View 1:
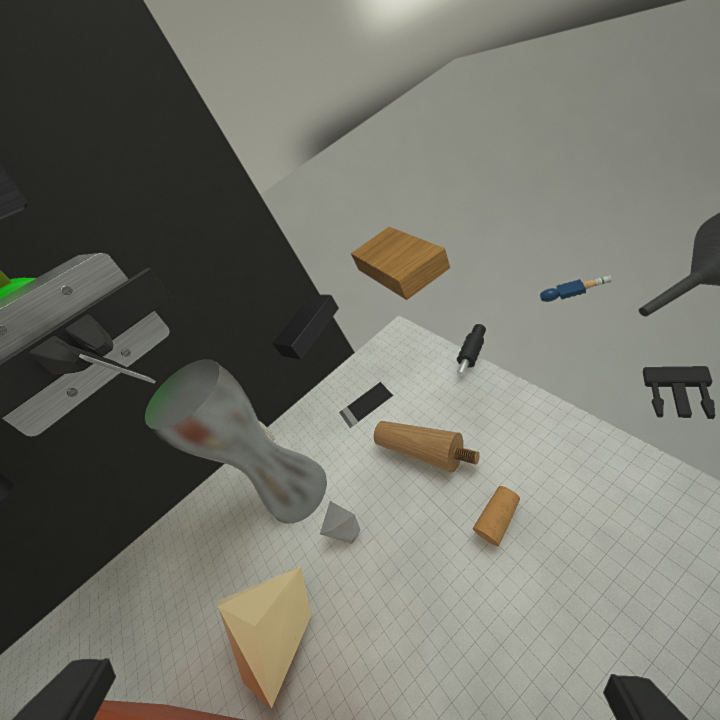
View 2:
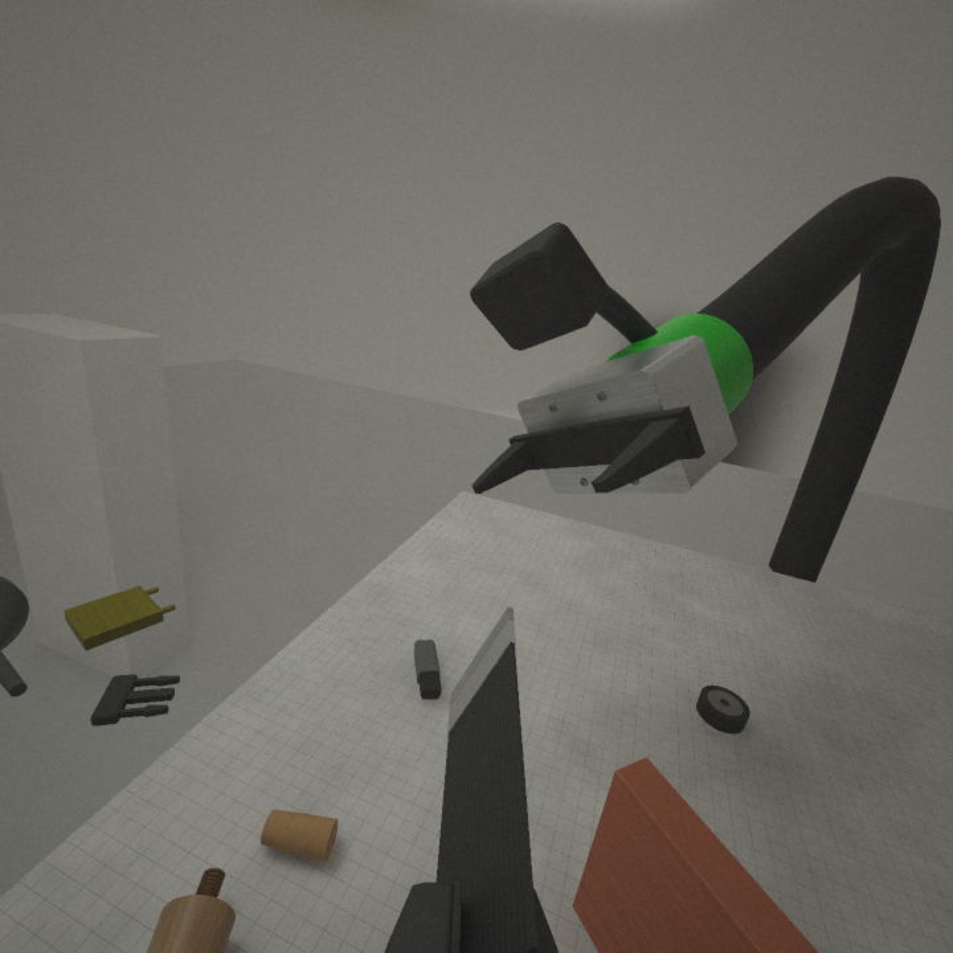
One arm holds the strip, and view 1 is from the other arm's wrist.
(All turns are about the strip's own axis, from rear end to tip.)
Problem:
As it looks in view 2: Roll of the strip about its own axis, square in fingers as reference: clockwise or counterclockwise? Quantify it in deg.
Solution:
Clockwise, 26.3°
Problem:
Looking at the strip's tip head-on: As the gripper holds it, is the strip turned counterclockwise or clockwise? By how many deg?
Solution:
Counterclockwise, 26.3°
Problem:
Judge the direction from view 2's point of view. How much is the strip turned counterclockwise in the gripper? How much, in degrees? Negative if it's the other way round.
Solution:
-26.3
